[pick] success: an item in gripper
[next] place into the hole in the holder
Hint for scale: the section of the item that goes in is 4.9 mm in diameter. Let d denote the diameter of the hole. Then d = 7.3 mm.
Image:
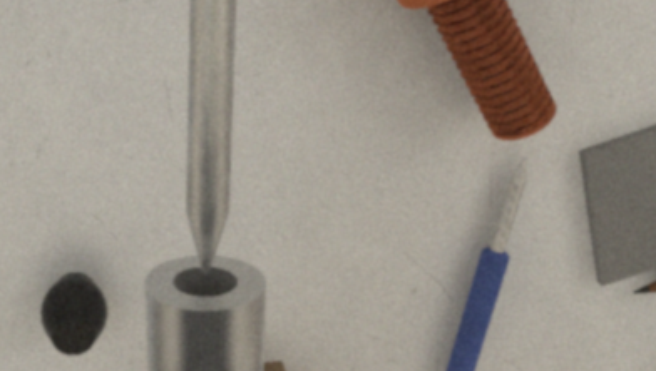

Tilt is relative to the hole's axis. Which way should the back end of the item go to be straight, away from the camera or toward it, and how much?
Toward the camera, 6 degrees.
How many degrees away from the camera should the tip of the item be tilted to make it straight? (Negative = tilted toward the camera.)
6°
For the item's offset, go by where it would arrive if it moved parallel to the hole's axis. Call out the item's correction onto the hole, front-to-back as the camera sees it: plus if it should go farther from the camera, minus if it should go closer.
-1.6 mm
